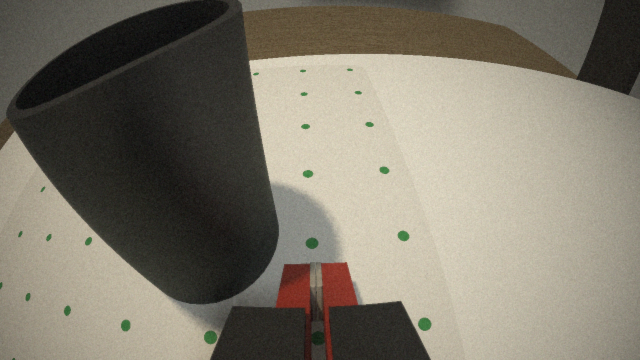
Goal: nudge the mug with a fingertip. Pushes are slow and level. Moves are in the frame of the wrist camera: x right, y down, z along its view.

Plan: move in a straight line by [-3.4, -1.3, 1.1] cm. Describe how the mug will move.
It slides along with almost no turn.

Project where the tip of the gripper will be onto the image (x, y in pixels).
[239, 241]

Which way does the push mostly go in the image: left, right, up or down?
left

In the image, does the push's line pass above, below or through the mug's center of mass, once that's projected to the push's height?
Through it

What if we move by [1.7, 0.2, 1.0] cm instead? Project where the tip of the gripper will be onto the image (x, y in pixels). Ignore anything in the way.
[354, 274]

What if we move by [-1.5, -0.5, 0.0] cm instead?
[277, 265]

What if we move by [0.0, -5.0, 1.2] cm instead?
[316, 157]
